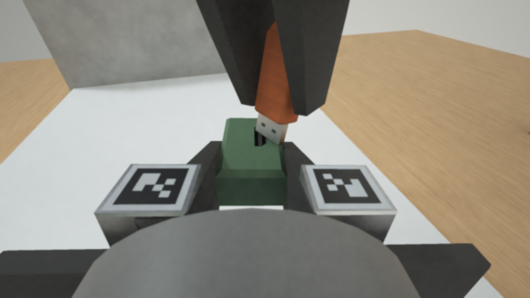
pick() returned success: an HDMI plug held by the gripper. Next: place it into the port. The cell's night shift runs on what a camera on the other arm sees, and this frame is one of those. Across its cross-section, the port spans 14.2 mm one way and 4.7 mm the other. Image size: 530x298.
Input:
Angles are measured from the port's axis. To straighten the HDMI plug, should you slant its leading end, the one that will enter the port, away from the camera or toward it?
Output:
away

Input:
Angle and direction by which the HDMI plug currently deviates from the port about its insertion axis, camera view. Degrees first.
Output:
38° counterclockwise

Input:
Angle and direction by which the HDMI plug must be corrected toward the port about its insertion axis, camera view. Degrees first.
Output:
38° clockwise

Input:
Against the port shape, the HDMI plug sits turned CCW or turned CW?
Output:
CCW

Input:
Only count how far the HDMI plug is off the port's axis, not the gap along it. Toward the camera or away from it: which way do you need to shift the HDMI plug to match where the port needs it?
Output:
Away

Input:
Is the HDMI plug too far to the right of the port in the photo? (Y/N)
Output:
Y

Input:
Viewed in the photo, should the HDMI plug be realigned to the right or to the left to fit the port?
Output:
Left

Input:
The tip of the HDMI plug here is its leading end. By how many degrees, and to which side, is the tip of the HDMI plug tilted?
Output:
8° to the left

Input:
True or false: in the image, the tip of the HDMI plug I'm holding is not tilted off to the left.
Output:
False
